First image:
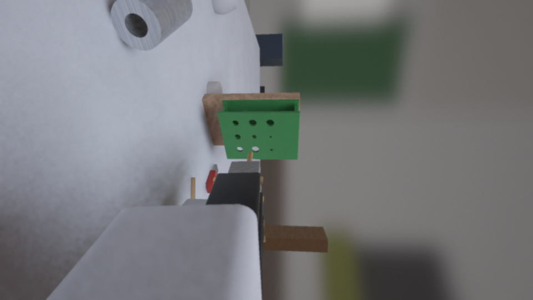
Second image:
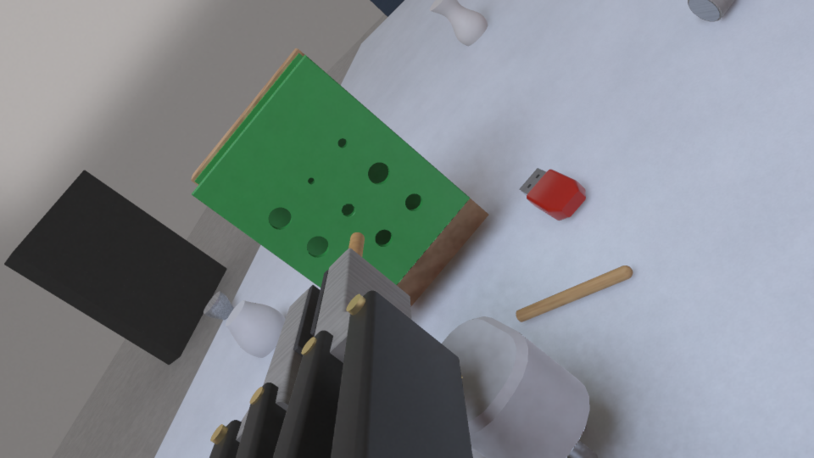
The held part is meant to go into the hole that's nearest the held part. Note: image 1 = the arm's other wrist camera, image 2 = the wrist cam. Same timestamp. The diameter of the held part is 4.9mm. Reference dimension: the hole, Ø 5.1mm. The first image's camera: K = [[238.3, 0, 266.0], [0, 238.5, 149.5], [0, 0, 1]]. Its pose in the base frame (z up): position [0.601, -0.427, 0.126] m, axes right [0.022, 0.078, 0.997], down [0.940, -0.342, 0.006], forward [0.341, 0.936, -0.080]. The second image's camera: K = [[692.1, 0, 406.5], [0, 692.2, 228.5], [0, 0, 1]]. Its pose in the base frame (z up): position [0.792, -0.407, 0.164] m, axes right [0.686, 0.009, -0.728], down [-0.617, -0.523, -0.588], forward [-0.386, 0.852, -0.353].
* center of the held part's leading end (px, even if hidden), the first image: [250, 153]
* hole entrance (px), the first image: [254, 136]
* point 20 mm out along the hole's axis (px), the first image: [252, 148]
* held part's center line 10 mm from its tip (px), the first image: [249, 158]
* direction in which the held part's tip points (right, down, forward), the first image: [0.00, -0.42, 0.91]
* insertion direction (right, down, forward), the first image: [0.06, -0.66, 0.75]
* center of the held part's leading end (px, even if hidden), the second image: [357, 238]
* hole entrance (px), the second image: [348, 210]
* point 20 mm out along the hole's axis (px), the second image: [357, 223]
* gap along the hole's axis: 30.6 mm
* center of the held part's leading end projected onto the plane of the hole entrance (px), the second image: [344, 216]
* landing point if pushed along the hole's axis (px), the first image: [253, 134]
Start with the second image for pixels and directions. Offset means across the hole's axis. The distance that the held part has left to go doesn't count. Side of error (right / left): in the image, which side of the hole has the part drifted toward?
Left
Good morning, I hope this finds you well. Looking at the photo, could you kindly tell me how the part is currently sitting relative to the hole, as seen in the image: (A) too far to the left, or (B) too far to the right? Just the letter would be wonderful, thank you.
A
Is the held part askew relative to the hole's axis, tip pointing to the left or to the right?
right
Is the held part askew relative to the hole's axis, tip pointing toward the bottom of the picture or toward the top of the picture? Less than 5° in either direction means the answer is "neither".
up
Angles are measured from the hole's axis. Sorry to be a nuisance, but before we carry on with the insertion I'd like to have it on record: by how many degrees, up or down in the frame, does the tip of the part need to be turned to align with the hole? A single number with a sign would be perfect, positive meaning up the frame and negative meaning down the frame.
-9.2°
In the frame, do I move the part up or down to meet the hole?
up
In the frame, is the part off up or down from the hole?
down
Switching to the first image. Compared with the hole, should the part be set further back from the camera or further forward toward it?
Further back
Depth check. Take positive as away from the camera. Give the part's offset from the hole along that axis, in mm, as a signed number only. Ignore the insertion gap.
-2.8
